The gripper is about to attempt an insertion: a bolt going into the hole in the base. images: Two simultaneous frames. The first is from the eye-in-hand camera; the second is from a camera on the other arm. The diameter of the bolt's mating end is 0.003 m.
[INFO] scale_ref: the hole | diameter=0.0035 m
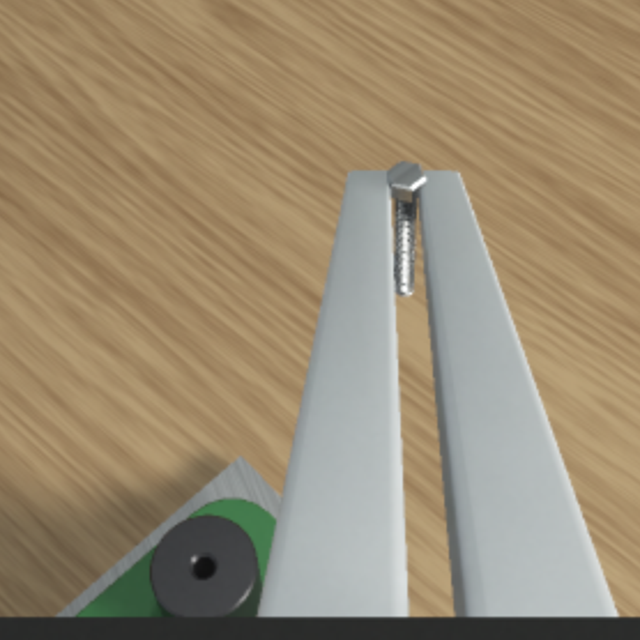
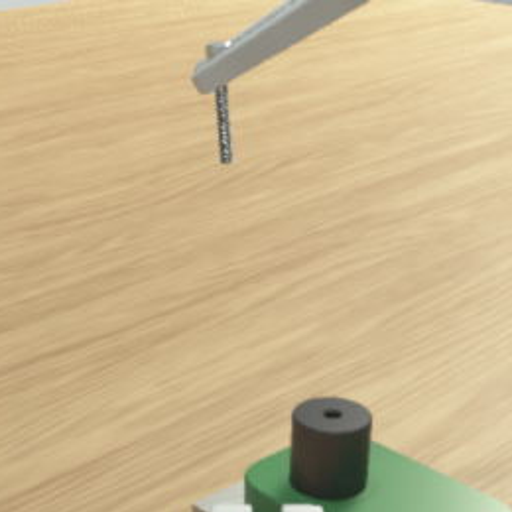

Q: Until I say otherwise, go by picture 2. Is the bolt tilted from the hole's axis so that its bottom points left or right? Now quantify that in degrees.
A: Right, 5.3 deg
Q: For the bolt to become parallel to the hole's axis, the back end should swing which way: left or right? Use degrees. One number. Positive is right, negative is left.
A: 5.3
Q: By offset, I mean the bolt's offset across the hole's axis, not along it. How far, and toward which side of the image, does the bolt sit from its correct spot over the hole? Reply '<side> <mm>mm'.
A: left 25mm
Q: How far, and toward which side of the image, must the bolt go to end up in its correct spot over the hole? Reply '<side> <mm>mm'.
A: right 25mm
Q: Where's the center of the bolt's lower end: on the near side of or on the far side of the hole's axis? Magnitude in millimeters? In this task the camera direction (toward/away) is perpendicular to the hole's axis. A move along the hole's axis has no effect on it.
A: Far side, 31 mm
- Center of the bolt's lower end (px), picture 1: (403, 289)
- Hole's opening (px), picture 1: (203, 566)
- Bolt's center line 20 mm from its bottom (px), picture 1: (405, 197)
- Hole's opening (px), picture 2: (332, 413)
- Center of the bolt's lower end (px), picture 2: (226, 162)
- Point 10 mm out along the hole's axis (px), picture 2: (335, 370)
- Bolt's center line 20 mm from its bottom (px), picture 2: (219, 66)
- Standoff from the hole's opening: 44 mm
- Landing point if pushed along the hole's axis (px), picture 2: (224, 350)
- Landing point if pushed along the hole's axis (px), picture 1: (397, 426)
